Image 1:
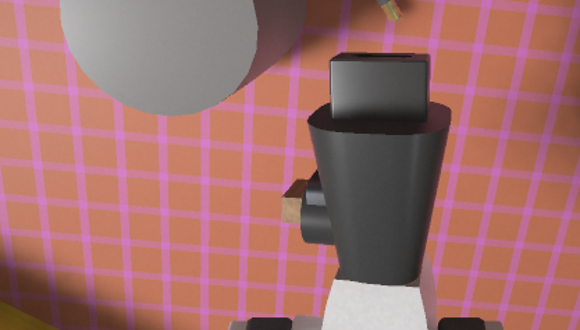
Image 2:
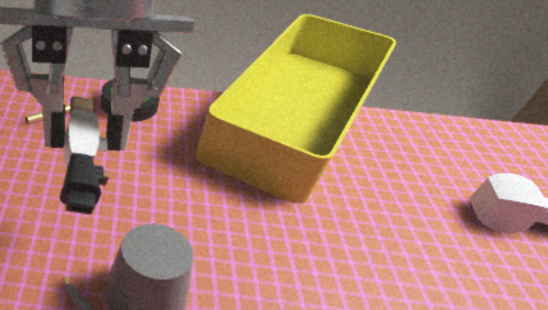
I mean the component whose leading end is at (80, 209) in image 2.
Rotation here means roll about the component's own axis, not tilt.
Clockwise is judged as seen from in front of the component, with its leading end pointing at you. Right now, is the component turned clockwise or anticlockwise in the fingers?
Clockwise

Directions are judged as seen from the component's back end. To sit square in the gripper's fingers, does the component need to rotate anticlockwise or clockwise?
Clockwise

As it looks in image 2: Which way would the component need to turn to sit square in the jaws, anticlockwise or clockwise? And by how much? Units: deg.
11° anticlockwise

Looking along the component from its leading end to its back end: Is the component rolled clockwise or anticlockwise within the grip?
Clockwise
